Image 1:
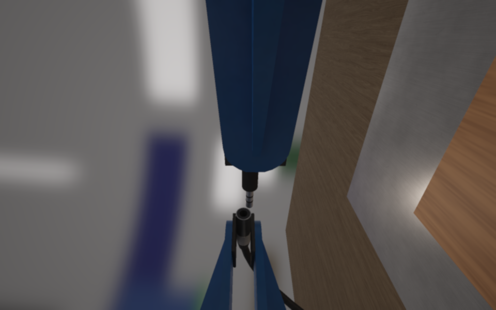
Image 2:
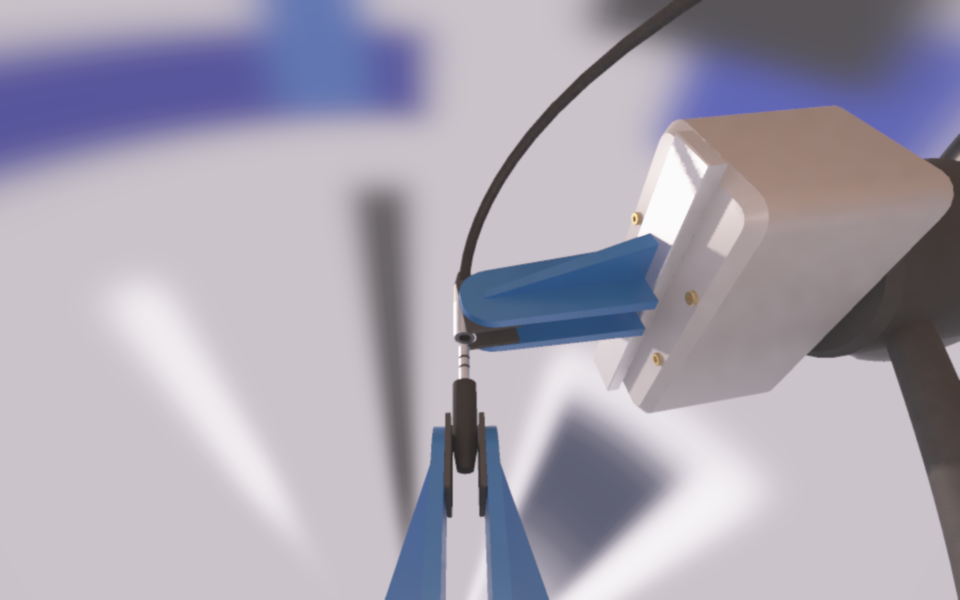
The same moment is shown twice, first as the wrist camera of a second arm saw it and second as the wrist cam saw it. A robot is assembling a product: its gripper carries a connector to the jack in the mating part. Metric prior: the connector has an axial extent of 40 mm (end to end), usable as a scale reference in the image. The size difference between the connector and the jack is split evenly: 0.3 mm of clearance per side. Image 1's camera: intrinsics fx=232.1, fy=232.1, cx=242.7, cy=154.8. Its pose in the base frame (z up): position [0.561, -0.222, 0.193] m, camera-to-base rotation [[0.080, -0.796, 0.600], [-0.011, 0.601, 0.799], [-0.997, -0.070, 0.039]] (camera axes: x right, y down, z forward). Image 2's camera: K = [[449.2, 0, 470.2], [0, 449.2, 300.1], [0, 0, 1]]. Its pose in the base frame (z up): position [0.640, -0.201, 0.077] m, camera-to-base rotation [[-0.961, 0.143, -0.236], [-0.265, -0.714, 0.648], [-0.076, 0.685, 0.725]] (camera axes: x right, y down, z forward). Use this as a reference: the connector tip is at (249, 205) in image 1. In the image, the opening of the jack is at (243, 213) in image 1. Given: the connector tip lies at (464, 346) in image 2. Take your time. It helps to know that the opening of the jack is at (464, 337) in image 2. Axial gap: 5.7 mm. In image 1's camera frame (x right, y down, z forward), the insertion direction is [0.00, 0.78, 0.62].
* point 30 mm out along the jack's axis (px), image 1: (243, 169)
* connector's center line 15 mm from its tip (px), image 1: (249, 184)
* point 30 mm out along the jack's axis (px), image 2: (465, 419)
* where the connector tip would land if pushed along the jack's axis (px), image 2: (464, 332)
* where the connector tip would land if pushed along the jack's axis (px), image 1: (249, 213)
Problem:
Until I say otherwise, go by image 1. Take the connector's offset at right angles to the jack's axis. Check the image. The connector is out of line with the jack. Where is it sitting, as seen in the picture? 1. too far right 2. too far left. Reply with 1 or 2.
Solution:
1
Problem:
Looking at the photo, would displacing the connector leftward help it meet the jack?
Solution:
Yes
